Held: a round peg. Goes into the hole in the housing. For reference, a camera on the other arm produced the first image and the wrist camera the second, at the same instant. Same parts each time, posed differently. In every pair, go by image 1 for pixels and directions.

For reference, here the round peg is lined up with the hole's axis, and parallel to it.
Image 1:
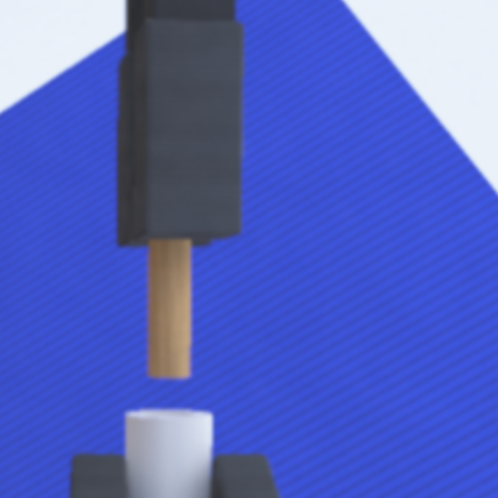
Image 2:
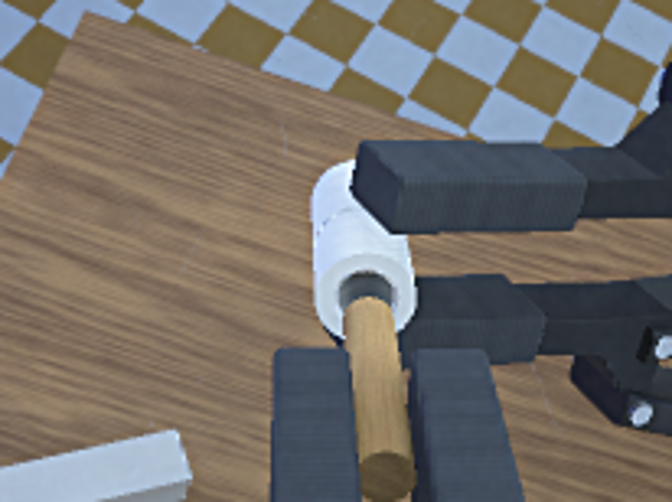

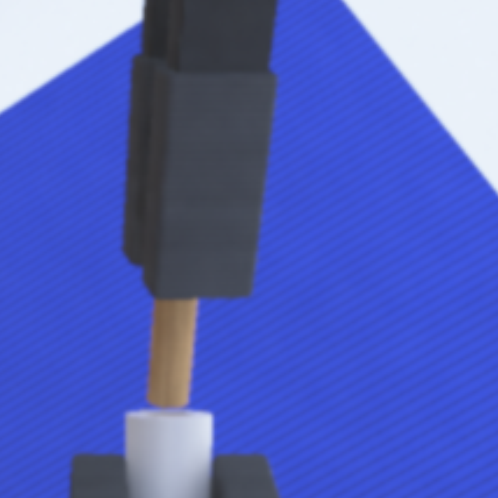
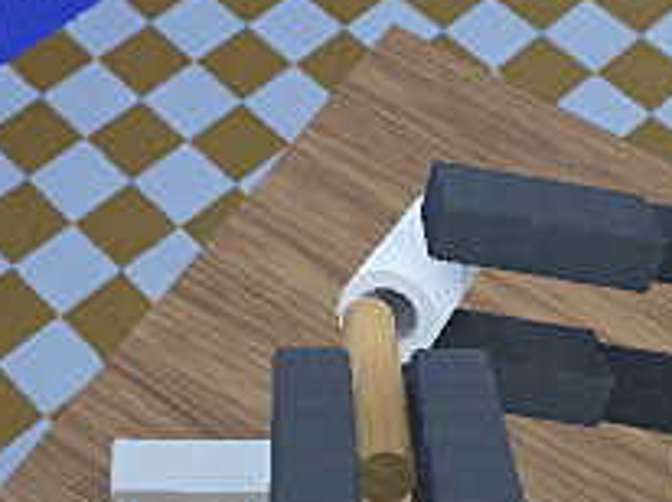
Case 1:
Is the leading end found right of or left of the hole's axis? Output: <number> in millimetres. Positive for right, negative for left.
0
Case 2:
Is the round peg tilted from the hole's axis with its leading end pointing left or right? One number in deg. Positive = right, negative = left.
-3.8
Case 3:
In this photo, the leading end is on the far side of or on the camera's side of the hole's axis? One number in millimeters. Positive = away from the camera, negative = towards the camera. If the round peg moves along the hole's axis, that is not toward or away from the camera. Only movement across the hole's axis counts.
2
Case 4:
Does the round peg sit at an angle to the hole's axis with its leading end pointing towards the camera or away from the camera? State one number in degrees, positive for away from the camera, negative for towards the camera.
21.0

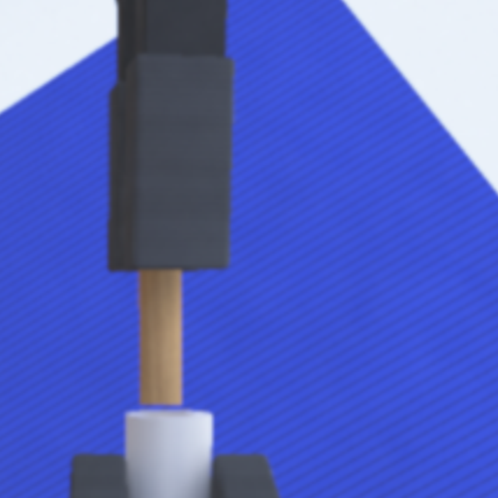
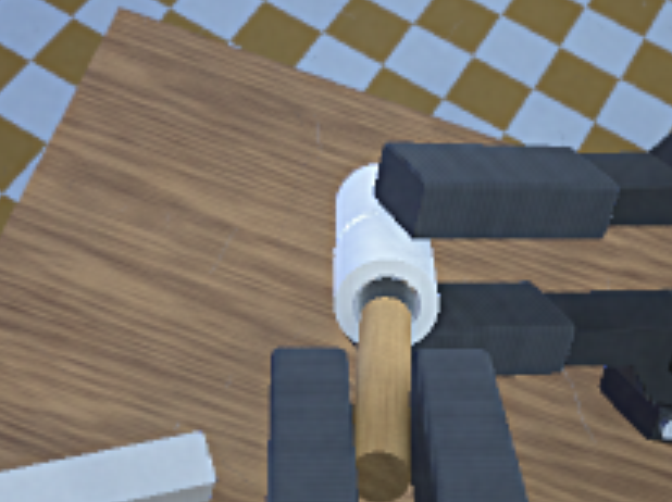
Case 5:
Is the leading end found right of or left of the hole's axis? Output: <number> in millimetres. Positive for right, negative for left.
-1
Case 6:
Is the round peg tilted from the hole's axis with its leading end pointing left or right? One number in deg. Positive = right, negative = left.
0.7
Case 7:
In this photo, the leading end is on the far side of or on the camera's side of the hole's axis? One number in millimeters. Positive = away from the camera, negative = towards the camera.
0
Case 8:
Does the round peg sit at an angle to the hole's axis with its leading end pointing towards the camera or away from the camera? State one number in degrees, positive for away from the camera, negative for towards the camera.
-2.6

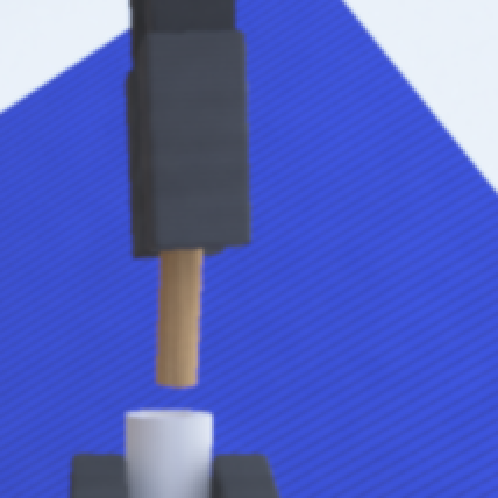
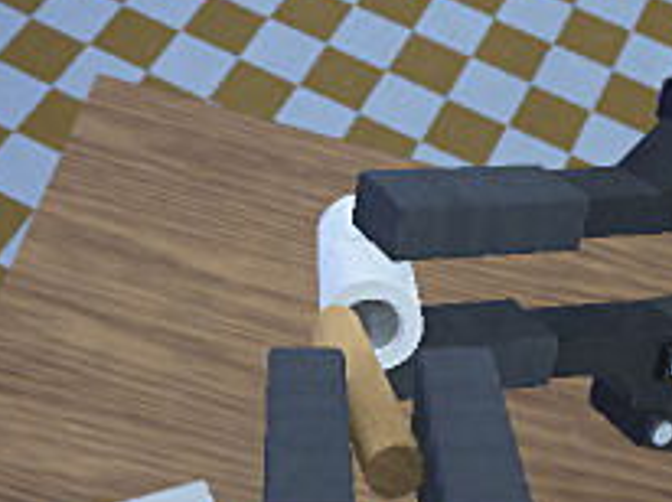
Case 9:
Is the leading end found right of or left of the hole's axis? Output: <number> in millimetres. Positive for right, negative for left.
1
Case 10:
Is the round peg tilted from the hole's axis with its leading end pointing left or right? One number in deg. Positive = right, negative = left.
-1.7
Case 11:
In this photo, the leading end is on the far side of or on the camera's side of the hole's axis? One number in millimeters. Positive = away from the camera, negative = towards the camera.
6
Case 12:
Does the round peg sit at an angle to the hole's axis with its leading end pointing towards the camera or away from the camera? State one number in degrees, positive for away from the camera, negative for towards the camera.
8.9

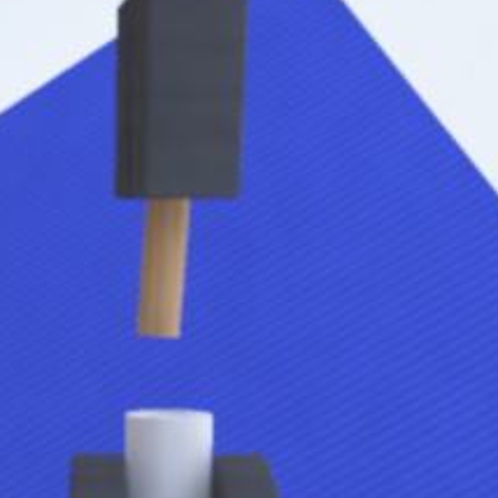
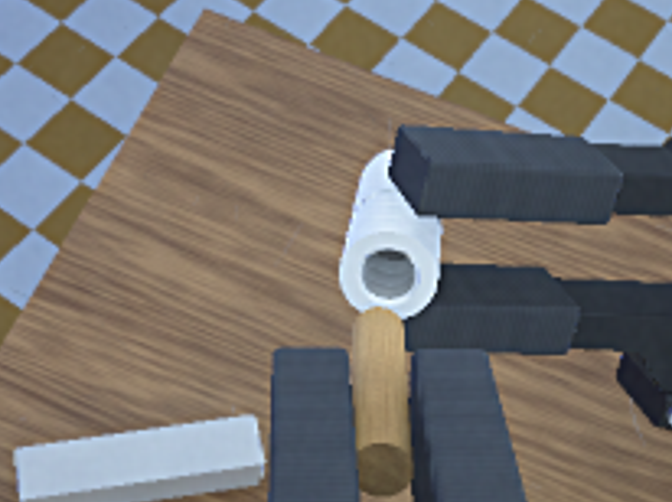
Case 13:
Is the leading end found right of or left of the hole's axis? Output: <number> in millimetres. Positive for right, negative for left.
-2
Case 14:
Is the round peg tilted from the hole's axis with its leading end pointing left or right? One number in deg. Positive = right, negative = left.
-4.2
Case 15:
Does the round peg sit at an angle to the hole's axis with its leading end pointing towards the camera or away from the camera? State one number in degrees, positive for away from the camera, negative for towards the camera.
3.9
